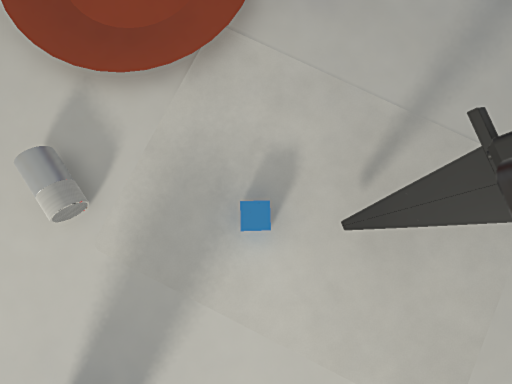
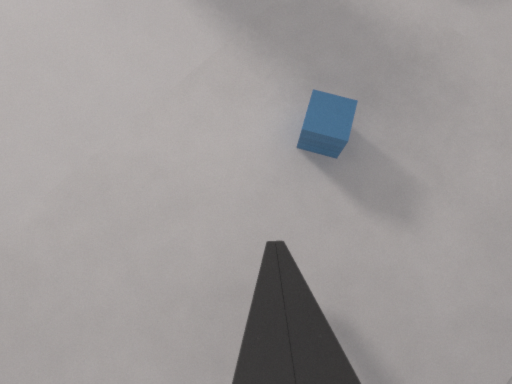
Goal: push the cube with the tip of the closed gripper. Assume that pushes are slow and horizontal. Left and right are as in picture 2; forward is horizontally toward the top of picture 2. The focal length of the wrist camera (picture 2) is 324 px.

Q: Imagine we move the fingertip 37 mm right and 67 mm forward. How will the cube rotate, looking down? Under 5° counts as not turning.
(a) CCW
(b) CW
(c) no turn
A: a

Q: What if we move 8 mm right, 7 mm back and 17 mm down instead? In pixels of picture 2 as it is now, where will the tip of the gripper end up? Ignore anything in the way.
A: (287, 262)

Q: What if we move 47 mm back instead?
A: (275, 347)

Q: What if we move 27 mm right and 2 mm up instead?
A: (329, 245)

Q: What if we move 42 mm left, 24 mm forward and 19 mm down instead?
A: (199, 207)
